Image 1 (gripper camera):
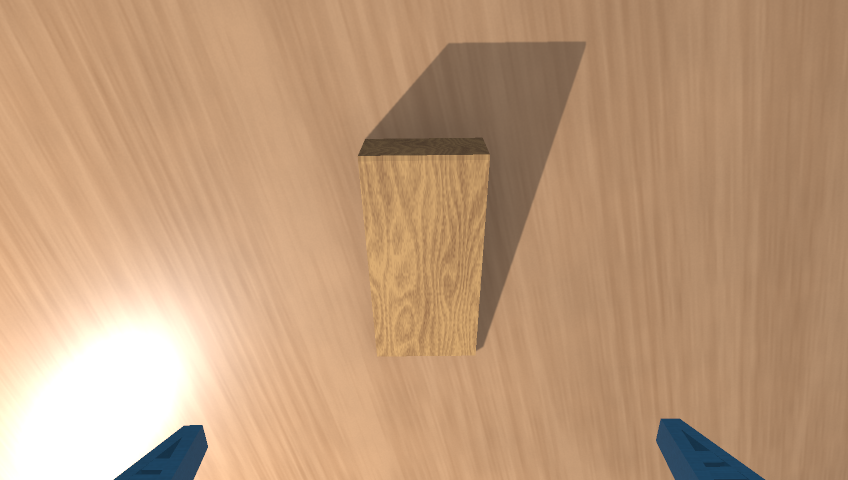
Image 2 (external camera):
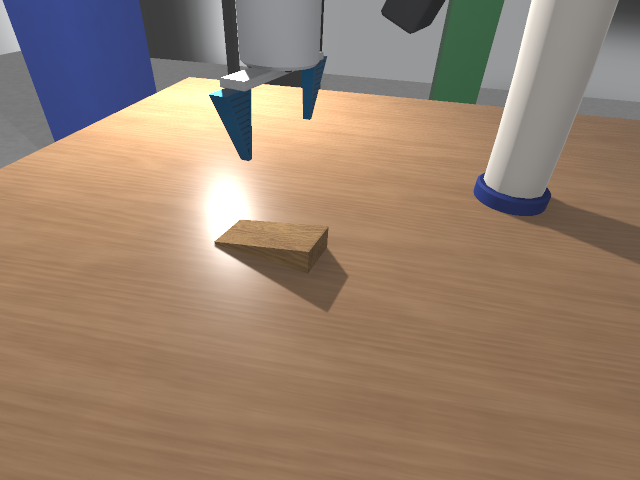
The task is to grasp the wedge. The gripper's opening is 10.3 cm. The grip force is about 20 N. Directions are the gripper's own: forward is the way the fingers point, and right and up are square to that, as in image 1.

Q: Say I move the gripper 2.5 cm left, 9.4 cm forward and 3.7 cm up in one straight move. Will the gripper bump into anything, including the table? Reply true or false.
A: false

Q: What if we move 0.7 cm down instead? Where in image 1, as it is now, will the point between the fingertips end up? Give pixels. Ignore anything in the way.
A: [431, 456]

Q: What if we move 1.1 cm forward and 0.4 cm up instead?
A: [430, 388]

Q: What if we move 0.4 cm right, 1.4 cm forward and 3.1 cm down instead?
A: [444, 476]

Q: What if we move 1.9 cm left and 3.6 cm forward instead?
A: [363, 340]

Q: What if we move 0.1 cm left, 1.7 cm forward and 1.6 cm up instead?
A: [427, 332]

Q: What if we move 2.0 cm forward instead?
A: [431, 375]

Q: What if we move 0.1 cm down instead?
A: [431, 435]

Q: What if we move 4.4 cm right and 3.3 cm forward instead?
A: [583, 344]
